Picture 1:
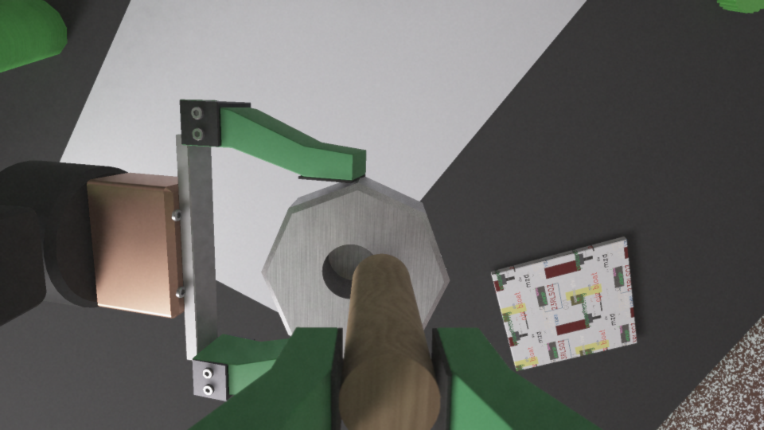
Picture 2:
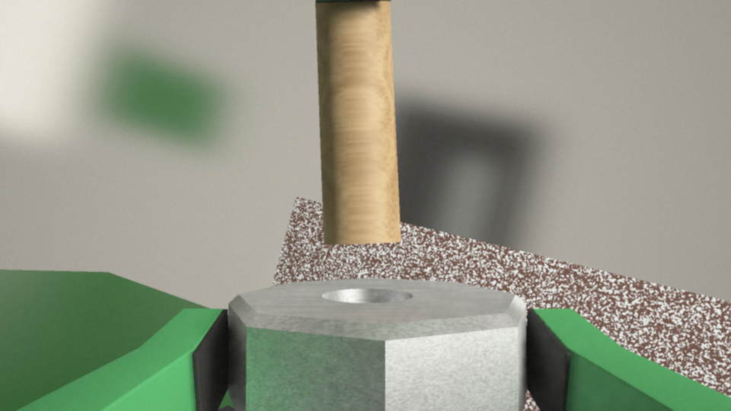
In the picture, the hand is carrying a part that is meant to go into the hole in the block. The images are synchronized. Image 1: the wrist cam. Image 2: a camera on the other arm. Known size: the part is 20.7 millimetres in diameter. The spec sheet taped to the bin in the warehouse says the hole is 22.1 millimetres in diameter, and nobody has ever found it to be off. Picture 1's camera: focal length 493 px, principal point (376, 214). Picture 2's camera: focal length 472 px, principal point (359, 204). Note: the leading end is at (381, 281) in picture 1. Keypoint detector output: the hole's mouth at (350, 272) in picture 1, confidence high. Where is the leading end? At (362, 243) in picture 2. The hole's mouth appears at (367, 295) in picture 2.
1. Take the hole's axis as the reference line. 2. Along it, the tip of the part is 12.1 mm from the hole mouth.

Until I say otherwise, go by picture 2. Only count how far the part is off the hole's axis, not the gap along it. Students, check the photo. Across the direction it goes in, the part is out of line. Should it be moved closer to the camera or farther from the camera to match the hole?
Closer
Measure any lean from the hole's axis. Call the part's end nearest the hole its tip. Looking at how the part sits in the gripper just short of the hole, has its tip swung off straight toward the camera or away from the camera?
Its tip has swung 1.8° toward the camera.
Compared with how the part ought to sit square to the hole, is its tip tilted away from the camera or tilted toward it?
Toward it
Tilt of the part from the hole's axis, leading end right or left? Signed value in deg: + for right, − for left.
2.3
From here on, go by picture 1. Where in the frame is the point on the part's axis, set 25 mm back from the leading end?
(383, 307)
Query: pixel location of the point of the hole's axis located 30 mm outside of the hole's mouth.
(344, 303)
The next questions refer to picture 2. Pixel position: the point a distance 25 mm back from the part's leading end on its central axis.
(358, 151)
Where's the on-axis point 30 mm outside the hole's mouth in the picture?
(367, 172)
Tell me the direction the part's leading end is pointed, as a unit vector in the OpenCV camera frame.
[0.04, 1.00, -0.07]
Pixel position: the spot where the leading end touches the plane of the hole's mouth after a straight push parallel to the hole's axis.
(362, 288)
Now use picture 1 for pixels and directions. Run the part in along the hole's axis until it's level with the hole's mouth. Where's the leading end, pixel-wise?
(381, 270)
